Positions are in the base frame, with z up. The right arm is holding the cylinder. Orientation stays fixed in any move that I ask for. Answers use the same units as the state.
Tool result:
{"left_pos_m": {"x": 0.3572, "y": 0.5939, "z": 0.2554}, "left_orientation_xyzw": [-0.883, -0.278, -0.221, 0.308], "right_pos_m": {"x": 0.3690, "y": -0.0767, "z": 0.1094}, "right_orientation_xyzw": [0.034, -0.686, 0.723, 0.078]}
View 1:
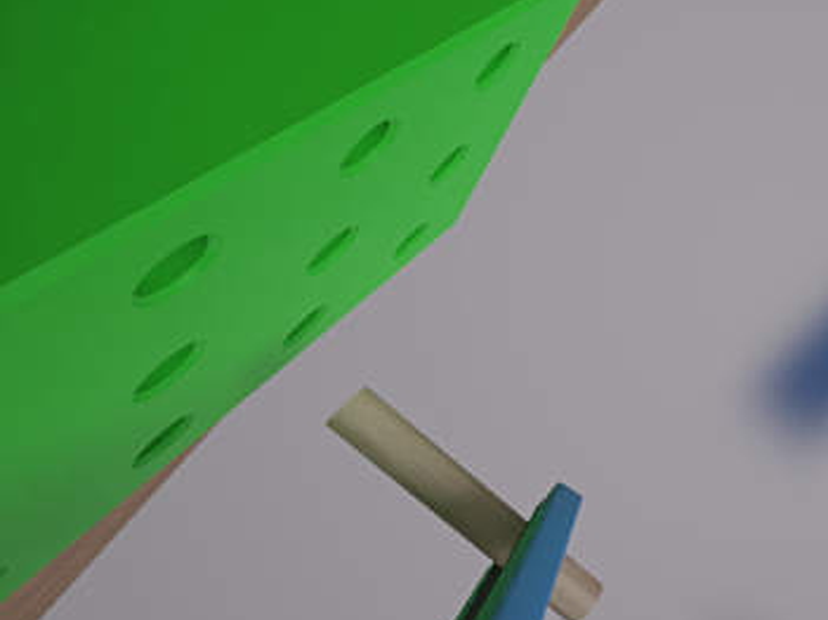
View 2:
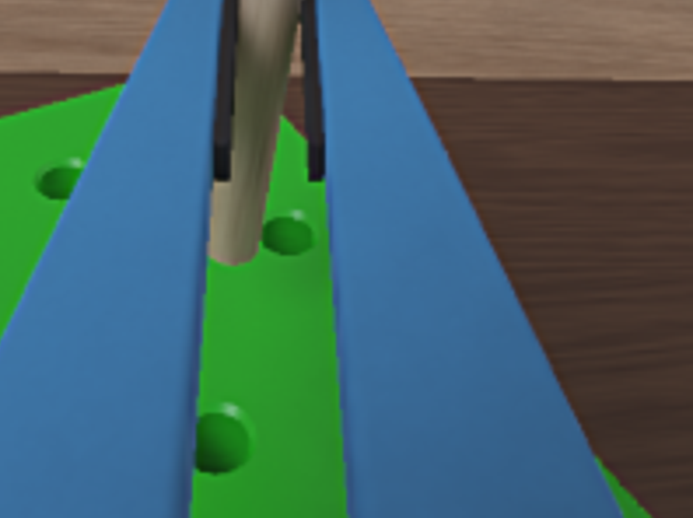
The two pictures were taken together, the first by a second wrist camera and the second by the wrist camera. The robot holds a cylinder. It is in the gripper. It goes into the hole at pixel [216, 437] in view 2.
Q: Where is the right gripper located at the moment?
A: {"x": 0.3690, "y": -0.0767, "z": 0.1094}
